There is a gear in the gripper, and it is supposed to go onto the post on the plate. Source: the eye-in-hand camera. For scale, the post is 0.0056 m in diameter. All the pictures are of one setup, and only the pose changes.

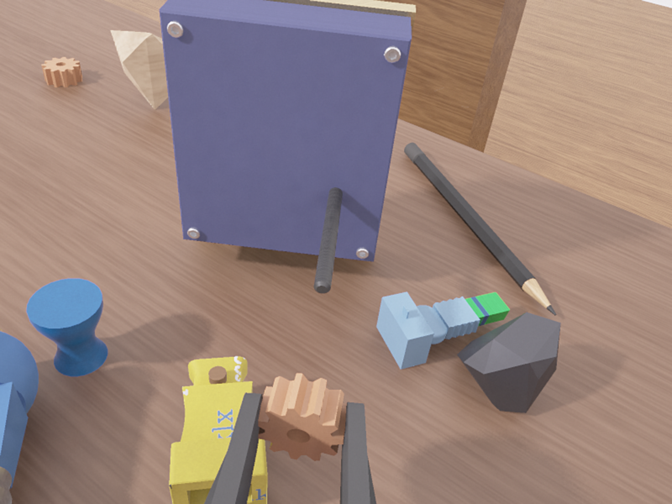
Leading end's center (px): (306, 401)
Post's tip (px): (321, 289)
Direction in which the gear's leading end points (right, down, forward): [0.15, -0.63, 0.76]

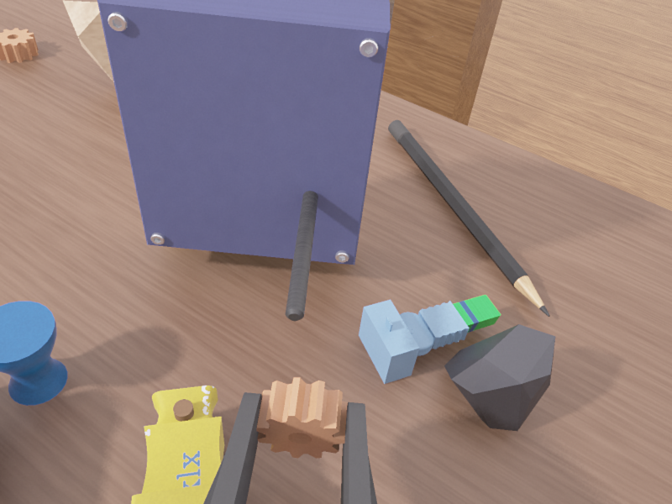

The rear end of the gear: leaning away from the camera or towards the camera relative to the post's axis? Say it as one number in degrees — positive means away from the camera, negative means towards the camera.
1
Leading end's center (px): (304, 400)
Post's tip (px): (294, 317)
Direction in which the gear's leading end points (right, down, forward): [0.08, -0.72, 0.69]

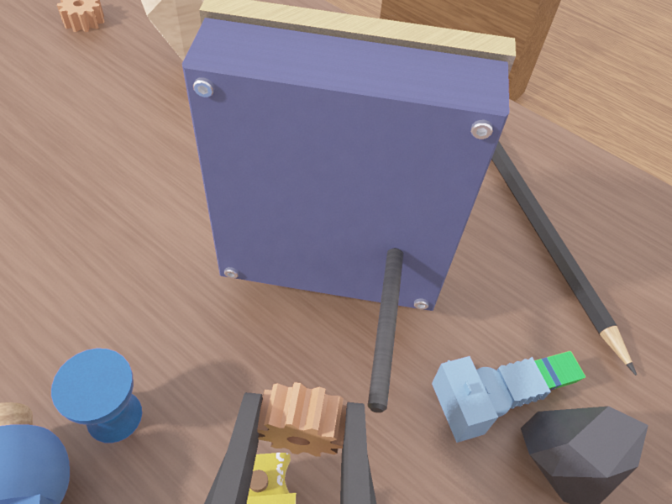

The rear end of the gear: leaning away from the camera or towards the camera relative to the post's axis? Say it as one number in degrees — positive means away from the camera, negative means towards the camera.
0
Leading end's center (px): (306, 401)
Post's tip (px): (376, 410)
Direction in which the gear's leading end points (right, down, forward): [0.15, -0.80, 0.59]

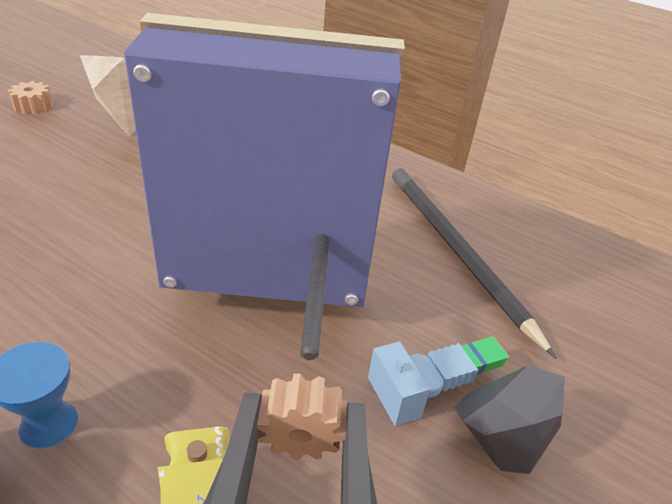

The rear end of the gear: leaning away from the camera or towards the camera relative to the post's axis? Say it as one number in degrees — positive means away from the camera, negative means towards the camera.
0
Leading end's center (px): (304, 400)
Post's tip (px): (309, 356)
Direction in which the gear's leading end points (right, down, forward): [0.05, -0.64, 0.77]

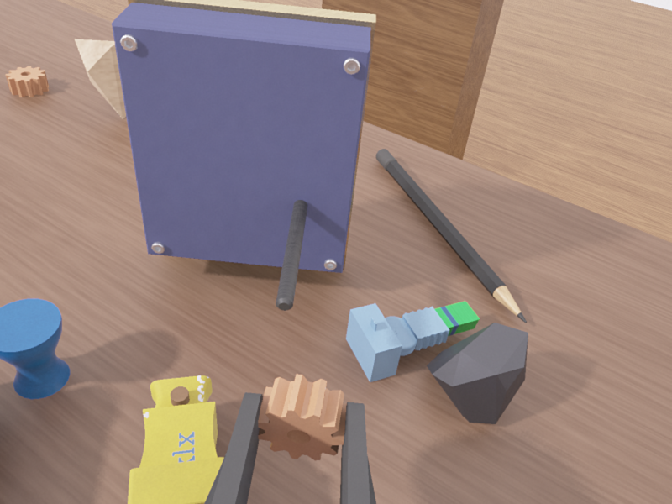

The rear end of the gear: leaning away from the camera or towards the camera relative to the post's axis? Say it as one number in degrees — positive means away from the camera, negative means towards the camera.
2
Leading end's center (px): (306, 401)
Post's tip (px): (284, 306)
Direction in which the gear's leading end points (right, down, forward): [0.15, -0.65, 0.74]

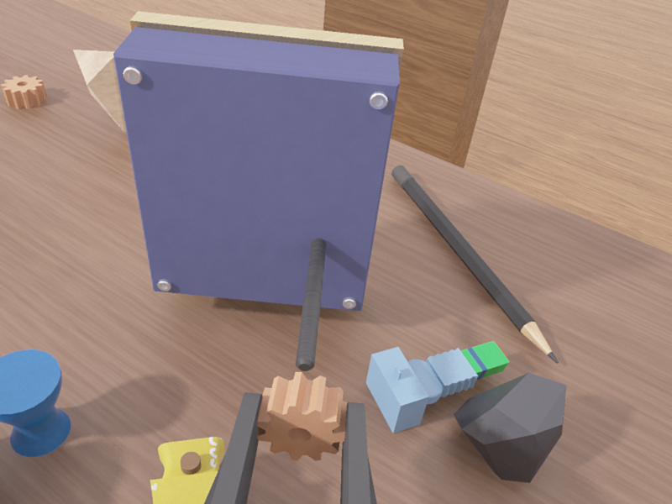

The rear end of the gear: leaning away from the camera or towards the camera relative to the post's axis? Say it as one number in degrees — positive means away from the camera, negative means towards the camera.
-3
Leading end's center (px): (305, 400)
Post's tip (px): (304, 367)
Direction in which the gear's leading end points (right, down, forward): [0.10, -0.61, 0.79]

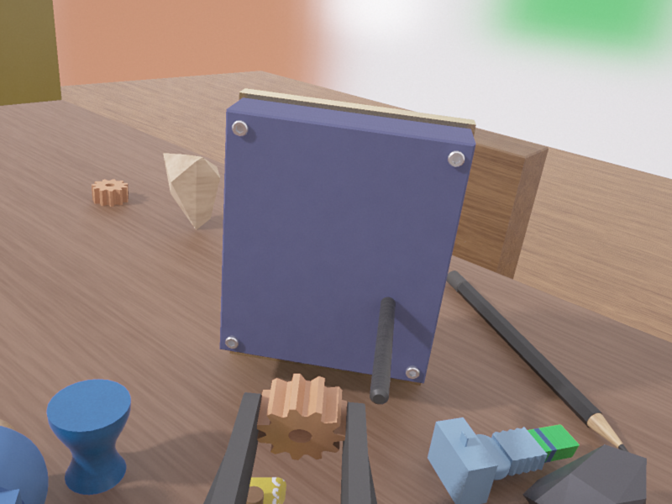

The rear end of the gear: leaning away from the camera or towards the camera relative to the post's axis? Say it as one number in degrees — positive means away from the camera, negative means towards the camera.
14
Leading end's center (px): (304, 400)
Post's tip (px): (378, 399)
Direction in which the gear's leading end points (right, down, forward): [0.05, -0.64, 0.77]

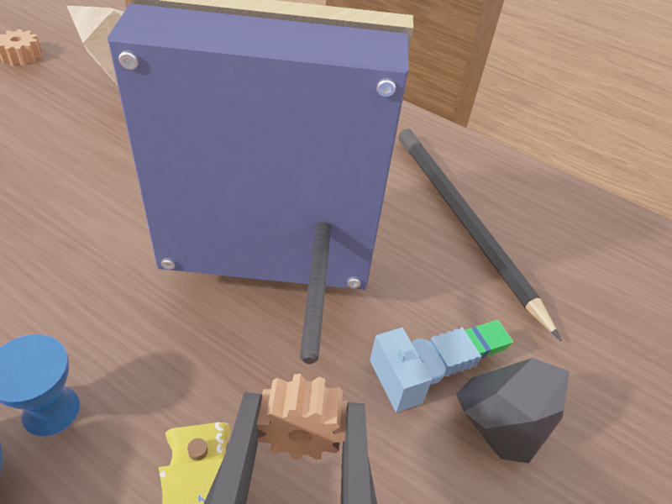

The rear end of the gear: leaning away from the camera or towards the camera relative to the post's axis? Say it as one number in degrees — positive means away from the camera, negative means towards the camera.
-7
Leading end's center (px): (304, 400)
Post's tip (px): (308, 360)
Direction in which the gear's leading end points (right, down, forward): [0.07, -0.65, 0.76]
